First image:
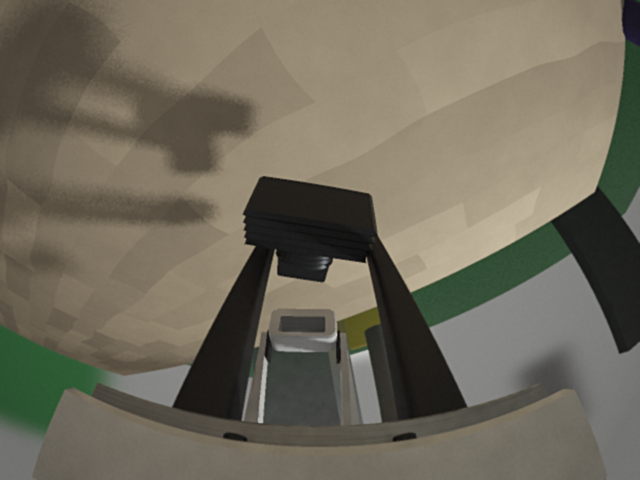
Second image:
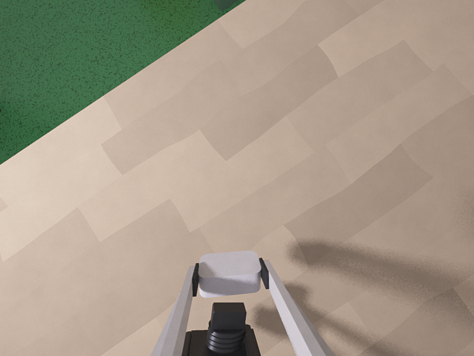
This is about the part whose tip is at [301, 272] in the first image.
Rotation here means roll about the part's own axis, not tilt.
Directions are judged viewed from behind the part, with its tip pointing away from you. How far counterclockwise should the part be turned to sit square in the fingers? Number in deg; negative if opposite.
4
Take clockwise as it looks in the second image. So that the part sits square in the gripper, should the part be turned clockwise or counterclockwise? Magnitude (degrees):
clockwise, 4°
